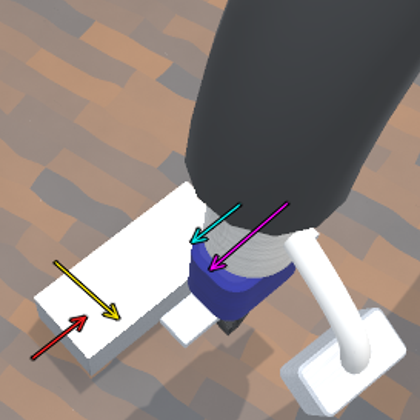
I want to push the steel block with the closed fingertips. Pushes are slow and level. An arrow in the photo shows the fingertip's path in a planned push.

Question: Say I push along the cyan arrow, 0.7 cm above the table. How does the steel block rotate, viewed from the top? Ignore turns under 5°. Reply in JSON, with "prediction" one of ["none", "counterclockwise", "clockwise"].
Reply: {"prediction": "none"}
